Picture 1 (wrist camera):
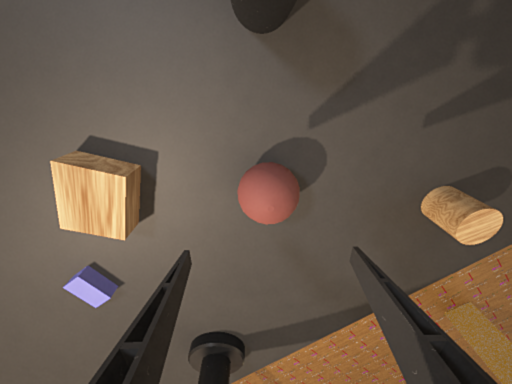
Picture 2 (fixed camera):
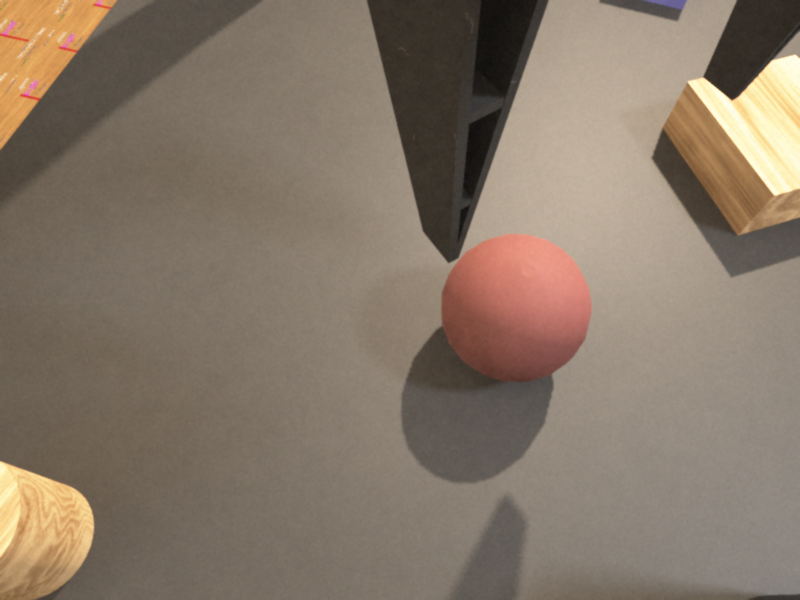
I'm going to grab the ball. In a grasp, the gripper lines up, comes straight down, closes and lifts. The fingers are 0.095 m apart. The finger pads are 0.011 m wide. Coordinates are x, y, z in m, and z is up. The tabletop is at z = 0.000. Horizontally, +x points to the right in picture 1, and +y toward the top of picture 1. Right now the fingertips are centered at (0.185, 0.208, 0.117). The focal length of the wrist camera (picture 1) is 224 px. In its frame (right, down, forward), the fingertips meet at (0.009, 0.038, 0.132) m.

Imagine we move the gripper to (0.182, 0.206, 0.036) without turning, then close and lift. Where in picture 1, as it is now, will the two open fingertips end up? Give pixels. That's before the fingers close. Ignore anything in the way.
(209, 197) and (312, 195)

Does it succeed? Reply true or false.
true

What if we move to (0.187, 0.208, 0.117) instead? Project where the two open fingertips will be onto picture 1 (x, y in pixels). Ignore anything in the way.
(193, 256) and (353, 253)

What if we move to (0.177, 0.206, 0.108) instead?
(182, 249) and (332, 246)

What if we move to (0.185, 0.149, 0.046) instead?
(215, 252) and (311, 250)

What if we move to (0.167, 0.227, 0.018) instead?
(194, 168) and (294, 166)
